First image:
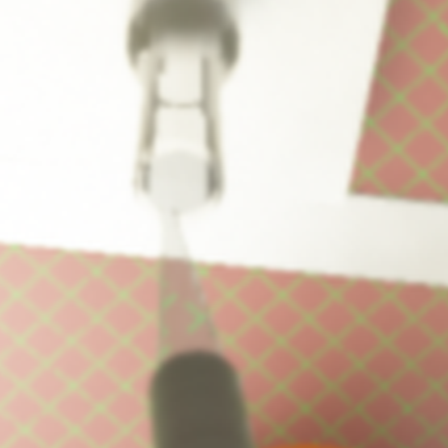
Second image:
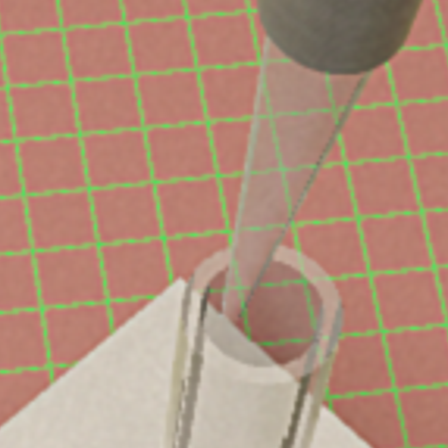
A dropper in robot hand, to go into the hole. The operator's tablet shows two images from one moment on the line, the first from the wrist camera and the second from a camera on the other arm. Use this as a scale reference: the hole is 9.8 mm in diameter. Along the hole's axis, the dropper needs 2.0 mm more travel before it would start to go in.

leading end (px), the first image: [168, 206]
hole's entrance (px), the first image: [178, 183]
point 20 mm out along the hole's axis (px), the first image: [176, 250]
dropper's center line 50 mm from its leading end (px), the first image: [199, 423]
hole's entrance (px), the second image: [262, 312]
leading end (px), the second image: [231, 312]
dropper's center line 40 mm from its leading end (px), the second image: [323, 41]
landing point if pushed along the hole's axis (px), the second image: [229, 325]
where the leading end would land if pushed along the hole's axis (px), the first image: [168, 200]
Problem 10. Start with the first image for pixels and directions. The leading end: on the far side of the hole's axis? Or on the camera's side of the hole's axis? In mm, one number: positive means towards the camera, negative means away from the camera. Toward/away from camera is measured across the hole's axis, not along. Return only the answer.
-3
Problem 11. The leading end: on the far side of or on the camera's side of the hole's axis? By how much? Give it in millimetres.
far side, 3 mm
